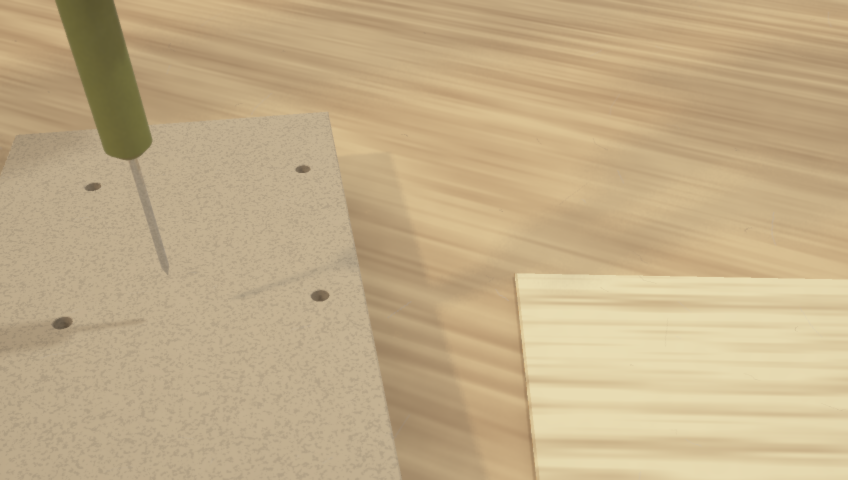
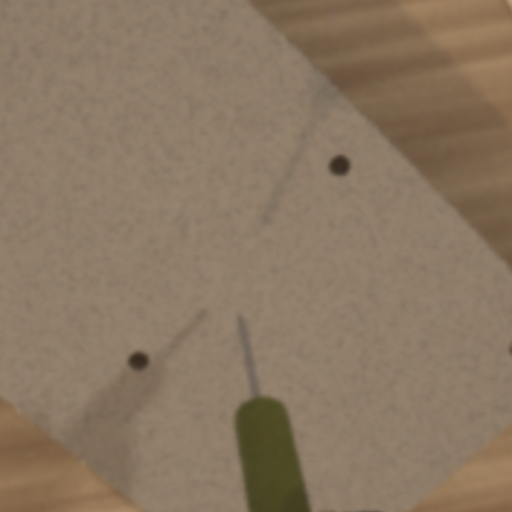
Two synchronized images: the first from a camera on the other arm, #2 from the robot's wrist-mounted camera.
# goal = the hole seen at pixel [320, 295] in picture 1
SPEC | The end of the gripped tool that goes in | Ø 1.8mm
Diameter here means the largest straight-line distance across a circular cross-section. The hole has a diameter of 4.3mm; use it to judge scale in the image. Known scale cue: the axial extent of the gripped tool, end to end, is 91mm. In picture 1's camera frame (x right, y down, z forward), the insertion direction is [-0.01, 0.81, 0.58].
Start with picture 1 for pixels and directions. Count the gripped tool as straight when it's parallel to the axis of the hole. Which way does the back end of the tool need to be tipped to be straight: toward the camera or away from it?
The back end needs to be tipped away from the camera.
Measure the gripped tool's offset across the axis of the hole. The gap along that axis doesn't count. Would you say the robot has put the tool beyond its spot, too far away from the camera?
No
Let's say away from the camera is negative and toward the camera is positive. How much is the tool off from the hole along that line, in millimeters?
+1 mm
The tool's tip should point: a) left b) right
a
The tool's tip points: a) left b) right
b
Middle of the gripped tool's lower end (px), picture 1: (167, 274)
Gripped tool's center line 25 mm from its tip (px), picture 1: (140, 184)
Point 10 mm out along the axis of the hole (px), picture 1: (317, 261)
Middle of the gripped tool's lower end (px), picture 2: (239, 315)
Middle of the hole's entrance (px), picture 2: (339, 166)
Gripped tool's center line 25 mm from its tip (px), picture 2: (254, 386)
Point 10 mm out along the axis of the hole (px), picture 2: (348, 180)
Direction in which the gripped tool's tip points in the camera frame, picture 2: [-0.07, -0.49, 0.87]
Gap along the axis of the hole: 0.013 m
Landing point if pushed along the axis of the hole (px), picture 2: (235, 289)
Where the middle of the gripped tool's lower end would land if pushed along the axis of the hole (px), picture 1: (176, 319)
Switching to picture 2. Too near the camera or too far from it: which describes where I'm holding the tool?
Too far from it.
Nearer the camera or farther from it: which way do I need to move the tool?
Nearer the camera.
